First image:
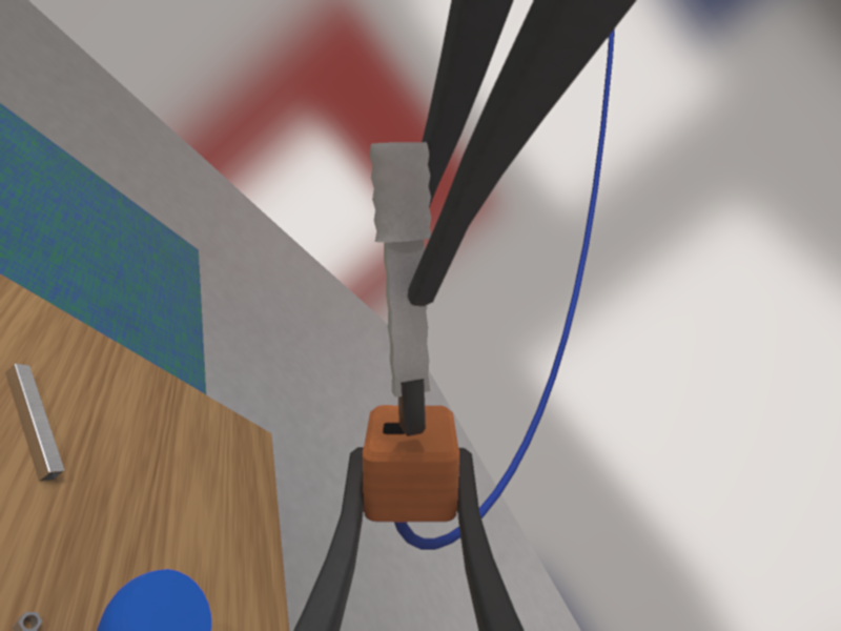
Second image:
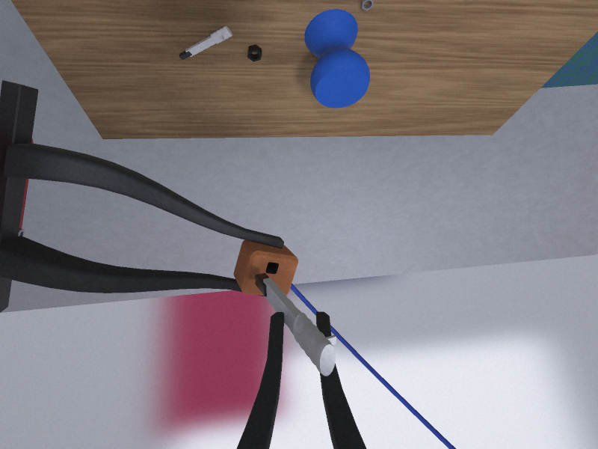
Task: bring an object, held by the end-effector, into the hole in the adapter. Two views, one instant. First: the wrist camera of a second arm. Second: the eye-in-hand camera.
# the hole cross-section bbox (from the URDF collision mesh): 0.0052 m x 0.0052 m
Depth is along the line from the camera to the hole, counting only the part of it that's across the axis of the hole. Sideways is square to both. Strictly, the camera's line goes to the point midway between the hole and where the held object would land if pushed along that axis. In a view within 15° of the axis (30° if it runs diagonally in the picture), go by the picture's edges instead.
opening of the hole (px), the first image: (394, 428)
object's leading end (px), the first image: (412, 430)
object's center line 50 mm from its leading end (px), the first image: (400, 181)
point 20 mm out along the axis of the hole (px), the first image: (394, 343)
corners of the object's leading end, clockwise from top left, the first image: (401, 428), (418, 425), (423, 433), (406, 436)
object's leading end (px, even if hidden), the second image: (259, 278)
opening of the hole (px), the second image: (272, 268)
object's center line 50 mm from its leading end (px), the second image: (316, 346)
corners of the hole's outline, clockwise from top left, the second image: (268, 261), (279, 263), (276, 274), (265, 272)
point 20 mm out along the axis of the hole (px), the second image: (289, 290)
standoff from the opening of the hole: 2.7 mm
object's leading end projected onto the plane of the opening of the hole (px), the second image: (258, 275)
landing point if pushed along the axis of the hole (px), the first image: (412, 441)
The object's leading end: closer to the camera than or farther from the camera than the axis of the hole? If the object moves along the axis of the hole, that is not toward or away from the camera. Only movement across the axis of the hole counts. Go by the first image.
closer
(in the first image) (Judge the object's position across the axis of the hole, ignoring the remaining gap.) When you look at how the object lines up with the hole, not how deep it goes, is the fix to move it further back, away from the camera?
Yes
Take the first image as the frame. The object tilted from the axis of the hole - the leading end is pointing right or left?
right
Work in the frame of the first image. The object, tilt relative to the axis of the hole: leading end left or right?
right
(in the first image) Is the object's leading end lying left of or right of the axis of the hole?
right
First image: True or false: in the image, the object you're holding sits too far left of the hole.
False
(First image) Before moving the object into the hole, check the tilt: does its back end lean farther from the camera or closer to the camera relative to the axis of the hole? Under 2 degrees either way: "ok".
ok
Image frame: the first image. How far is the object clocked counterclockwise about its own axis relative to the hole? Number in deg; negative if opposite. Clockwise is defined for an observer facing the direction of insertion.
17
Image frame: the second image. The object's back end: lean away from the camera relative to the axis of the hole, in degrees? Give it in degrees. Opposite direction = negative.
-1
